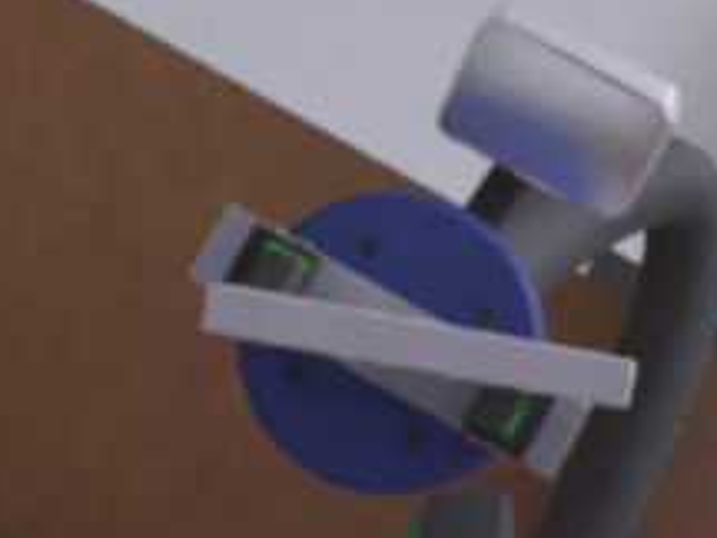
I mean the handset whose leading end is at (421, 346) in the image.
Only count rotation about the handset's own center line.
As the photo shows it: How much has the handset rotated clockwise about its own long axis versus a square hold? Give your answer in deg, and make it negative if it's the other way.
-19
